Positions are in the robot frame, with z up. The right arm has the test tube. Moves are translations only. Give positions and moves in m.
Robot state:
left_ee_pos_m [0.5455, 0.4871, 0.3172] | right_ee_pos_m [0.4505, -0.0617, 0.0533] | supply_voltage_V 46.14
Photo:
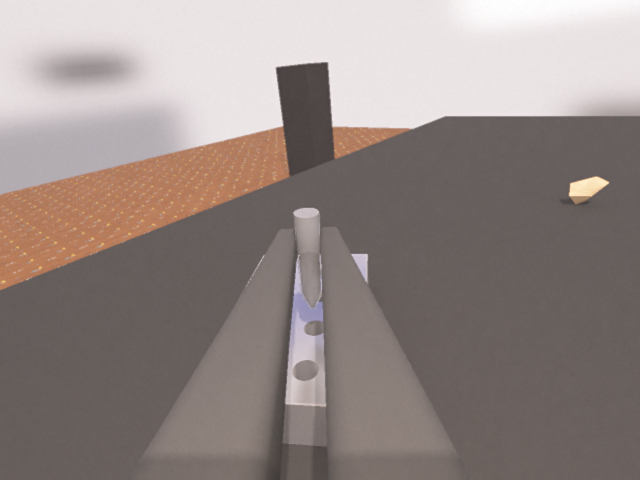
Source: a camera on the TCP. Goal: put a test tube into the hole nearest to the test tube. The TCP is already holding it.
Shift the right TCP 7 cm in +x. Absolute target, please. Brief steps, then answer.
Now at [0.4505, -0.0617, 0.0533]
Move by [0.0700, 0.0000, 0.0000]
x: 0.4505 + 0.0700 = 0.5205
y: -0.0617 + 0.0000 = -0.0617
z: 0.0533 + 0.0000 = 0.0533
Answer: [0.5205, -0.0617, 0.0533]

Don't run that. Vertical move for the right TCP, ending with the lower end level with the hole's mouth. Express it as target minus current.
[0.0000, 0.0000, -0.0092]
